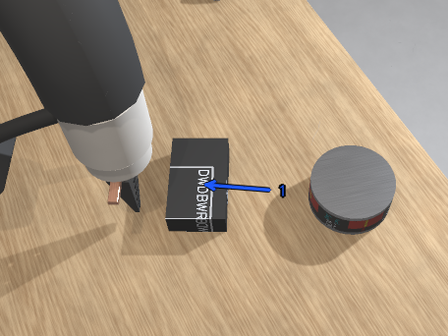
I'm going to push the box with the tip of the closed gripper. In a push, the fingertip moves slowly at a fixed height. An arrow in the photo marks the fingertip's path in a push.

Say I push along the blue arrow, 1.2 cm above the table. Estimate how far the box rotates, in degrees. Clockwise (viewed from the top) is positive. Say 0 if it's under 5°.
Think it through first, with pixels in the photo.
The push goes from [268, 189] to [206, 184].
In the photo, it goes mostly left.
The center of mass is at [199, 184].
The push's line passes through the center of mass.
Pushing left, through the center of mass, slides it with almost no turn.
Answer: 0
